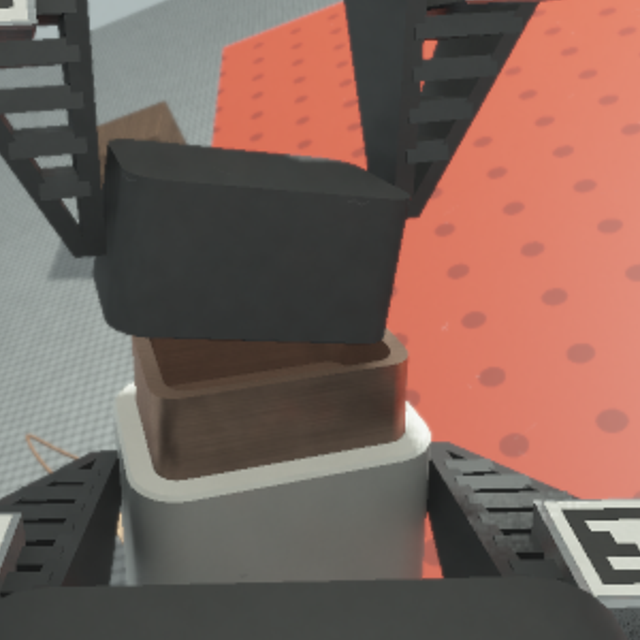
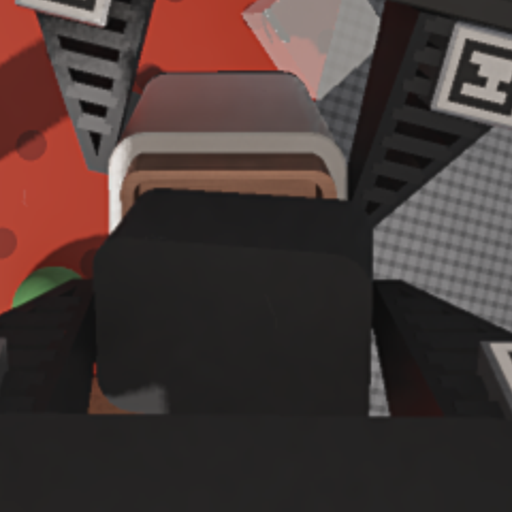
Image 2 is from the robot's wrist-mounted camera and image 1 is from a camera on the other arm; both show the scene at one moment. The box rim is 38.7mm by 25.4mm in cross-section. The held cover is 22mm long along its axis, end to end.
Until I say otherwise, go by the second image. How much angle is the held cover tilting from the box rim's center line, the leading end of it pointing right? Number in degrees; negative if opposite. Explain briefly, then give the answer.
Leading end at [249, 271]
20 mm back along its center line: [229, 329]
If it were straight, that would be at [254, 323]
The difference has a component of 24.8 px left
At about 6.61 px/mm, that's 24.8 / 6.61 = 3.8 mm
Its tail end leans asin(3.8 / 20) = 11° that way, so its leading end points right
Answer: 11

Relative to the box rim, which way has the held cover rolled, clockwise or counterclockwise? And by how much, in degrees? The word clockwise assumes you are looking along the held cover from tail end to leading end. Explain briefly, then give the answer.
Across its leading end, its midline runs from [134, 261] to [372, 281]
Matched to the box rim, that would run from [134, 261] to [372, 281]
So it's rolled about 0°
Answer: 0 degrees

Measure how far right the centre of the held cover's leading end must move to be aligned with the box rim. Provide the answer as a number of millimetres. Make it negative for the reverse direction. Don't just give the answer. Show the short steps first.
Leading end at [249, 271], box rim at [227, 240]
Gap along the axis ≈ 4.6 mm
Pushed straight on, it lands at [249, 260]
Its miss has a component of 19.9 px right
Scale that way ≈ 5.56 px/mm
Offset = 19.9 / 5.56 = 3.6 mm
Answer: -3.6

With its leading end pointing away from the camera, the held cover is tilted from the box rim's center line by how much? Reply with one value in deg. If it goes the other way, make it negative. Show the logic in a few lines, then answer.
Leading end at [249, 271]
20 mm back along its center line: [229, 329]
If it were straight, that would be at [254, 323]
The difference has a component of 6.8 px away from the camera
At about 6.35 px/mm, that's 6.8 / 6.35 = 1.1 mm
Its tail end leans asin(1.1 / 20) = 3° that way, so its leading end points toward the camera
Answer: -3

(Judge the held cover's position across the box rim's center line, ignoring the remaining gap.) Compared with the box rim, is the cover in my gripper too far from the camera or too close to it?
It's too far from the camera.

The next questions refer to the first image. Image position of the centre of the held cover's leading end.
[233, 304]

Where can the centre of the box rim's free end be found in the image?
[264, 338]

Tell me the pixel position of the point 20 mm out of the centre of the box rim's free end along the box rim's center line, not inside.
[262, 216]

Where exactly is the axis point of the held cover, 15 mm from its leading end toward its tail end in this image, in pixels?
[247, 211]

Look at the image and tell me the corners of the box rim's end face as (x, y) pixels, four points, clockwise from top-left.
[127, 319], [351, 289], [417, 360], [152, 402]

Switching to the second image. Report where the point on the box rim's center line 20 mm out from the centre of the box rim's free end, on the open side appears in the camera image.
[228, 286]

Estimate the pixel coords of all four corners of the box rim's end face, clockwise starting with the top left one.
[119, 170], [336, 170], [335, 308], [121, 307]

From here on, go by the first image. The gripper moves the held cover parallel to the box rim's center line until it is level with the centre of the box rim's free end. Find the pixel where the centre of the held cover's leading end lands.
[234, 330]
